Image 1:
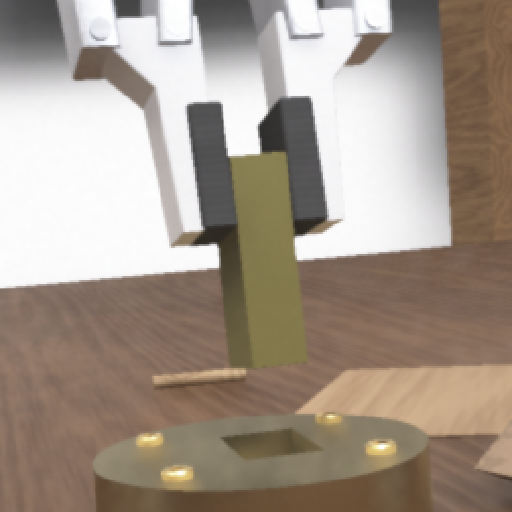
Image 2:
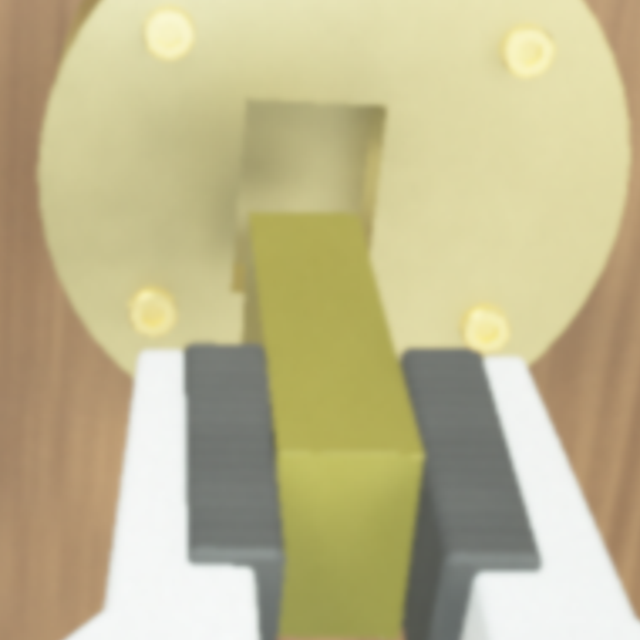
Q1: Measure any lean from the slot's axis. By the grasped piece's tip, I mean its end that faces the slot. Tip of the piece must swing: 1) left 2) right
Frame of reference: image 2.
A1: 1
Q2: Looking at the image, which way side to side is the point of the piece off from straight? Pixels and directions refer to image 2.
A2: Right
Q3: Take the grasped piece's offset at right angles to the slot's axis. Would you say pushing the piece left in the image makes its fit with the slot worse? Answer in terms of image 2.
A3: Yes
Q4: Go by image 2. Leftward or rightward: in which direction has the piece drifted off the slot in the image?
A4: Leftward
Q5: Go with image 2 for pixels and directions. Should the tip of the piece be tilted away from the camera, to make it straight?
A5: Yes
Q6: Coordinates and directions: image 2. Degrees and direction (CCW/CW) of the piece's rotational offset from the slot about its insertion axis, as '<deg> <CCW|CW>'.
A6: 2 CCW
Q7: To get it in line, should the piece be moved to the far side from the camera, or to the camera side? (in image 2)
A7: To the camera side, 4.1 mm.
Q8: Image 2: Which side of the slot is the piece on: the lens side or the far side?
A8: the far side
